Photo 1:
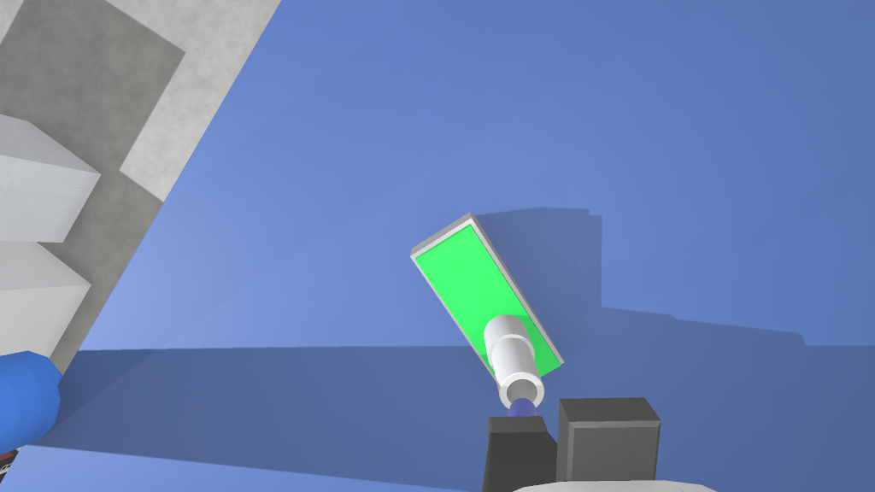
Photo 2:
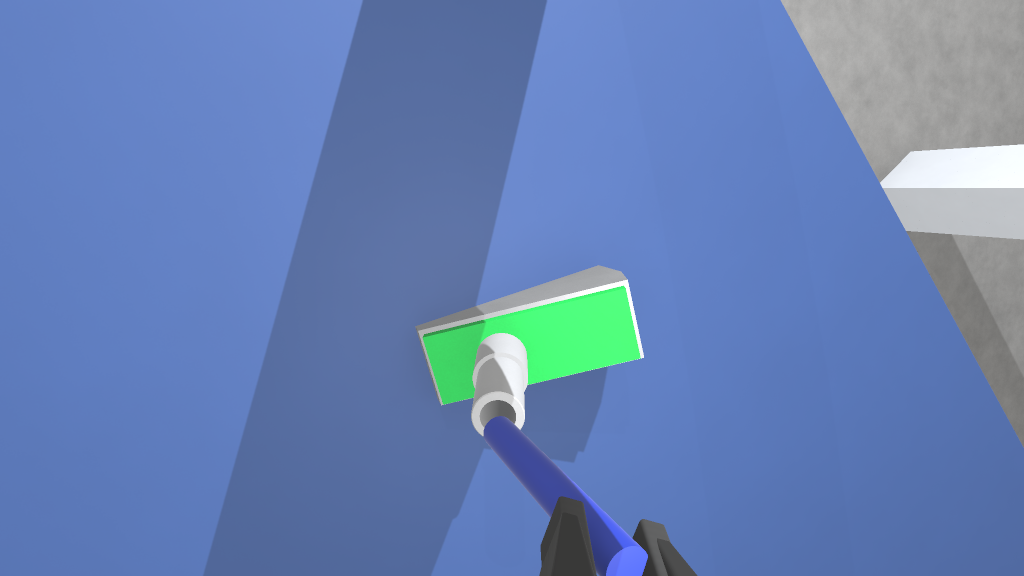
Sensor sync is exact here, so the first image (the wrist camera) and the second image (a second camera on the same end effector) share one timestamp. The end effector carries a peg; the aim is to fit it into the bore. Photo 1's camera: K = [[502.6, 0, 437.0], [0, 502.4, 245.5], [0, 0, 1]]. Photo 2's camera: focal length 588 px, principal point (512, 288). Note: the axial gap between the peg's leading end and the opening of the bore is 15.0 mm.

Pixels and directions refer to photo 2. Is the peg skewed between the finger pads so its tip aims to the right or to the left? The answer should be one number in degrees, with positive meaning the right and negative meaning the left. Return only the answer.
-20
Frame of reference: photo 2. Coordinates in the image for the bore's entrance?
(497, 416)
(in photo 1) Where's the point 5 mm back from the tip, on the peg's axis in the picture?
(522, 414)
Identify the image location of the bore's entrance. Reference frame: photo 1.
(522, 392)
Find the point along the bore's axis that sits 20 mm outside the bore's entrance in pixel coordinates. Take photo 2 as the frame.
(496, 443)
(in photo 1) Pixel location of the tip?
(522, 411)
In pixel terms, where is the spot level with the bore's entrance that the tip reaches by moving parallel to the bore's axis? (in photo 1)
(517, 392)
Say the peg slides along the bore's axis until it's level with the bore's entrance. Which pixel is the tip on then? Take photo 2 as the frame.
(499, 412)
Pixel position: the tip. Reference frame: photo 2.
(498, 431)
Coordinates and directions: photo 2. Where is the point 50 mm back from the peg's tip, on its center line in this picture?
(561, 498)
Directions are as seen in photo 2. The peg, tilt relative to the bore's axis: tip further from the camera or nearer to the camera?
Further
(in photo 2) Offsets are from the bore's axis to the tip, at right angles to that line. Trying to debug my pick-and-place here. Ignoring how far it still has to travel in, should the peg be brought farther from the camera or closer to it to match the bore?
Farther
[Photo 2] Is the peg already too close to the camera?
Yes
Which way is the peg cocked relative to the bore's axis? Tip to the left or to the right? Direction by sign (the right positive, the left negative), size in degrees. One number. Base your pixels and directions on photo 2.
-22
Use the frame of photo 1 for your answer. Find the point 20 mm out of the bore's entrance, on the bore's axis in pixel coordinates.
(529, 418)
